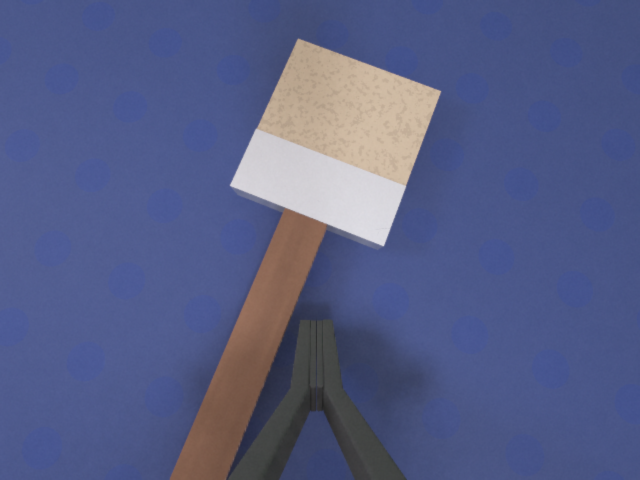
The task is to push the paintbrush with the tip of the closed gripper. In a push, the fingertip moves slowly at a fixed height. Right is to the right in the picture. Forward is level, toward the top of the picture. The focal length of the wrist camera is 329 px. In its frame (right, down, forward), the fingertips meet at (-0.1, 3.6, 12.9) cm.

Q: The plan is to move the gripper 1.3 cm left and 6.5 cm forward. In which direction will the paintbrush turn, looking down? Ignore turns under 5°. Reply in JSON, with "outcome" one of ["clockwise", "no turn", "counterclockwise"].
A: {"outcome": "clockwise"}
